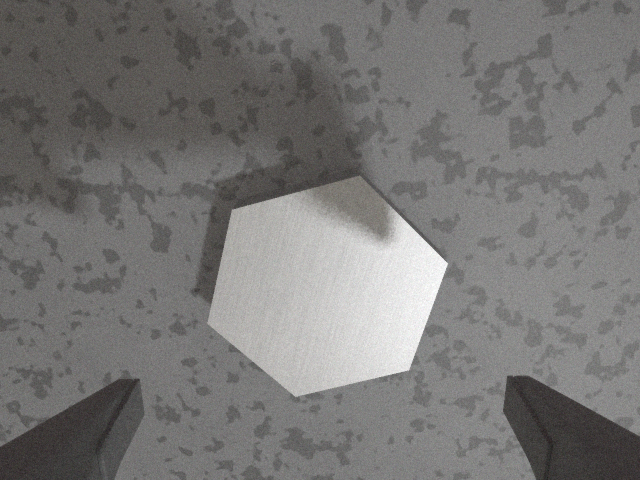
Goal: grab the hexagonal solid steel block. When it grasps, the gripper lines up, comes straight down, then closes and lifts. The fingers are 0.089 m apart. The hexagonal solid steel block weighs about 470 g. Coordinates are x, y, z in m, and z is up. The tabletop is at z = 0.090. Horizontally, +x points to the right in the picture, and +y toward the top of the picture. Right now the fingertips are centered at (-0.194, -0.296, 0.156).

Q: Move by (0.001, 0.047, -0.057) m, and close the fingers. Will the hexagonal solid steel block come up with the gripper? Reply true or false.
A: false

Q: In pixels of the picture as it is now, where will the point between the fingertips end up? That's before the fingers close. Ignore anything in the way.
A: (325, 162)
